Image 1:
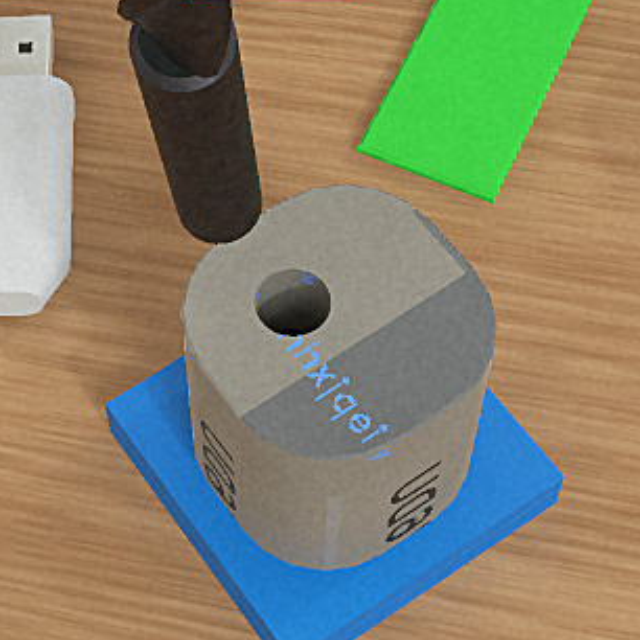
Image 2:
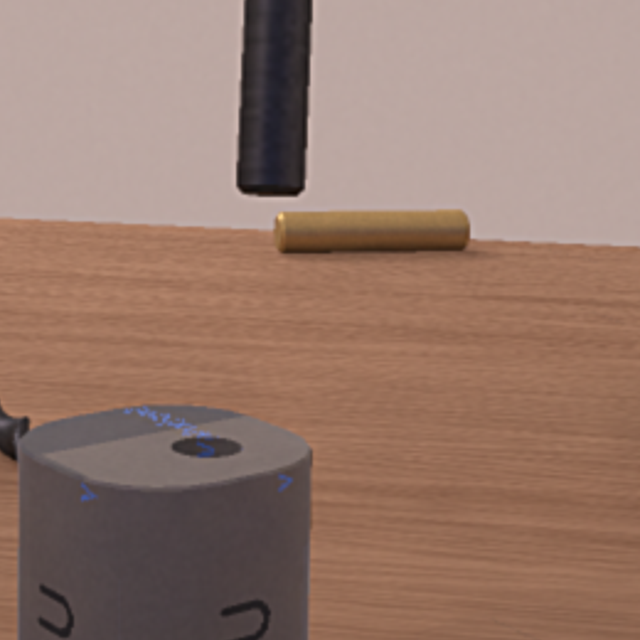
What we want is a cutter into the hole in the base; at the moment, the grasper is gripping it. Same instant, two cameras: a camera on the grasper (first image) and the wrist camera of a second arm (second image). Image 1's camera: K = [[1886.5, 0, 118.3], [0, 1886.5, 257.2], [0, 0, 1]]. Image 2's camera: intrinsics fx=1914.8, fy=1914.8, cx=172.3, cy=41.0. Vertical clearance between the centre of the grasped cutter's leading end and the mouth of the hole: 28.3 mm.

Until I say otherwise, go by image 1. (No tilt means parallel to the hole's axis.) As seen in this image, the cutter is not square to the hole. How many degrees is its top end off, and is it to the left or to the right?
2.5 degrees, to the left
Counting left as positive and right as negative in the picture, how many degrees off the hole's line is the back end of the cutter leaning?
2.5°
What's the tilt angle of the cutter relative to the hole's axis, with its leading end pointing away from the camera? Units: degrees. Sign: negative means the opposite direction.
13.7
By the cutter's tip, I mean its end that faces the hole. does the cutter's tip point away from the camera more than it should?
yes
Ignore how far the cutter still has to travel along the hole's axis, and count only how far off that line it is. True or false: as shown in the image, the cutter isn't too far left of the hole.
False
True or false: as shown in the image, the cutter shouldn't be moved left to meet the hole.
True
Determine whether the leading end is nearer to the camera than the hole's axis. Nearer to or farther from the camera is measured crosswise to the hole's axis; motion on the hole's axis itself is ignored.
yes
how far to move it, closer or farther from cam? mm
farther, 4.9 mm
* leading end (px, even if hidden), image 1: (219, 205)
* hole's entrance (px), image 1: (292, 302)
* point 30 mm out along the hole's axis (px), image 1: (295, 150)
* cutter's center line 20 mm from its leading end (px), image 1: (203, 133)
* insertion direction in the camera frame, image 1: [0.07, 0.50, 0.86]
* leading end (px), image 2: (270, 194)
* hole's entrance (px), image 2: (206, 447)
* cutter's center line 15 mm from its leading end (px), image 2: (275, 66)
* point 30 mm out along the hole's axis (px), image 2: (210, 186)
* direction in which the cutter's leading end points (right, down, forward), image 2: [-0.05, 0.99, -0.16]
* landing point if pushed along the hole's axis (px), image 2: (266, 435)
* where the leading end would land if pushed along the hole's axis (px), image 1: (226, 343)
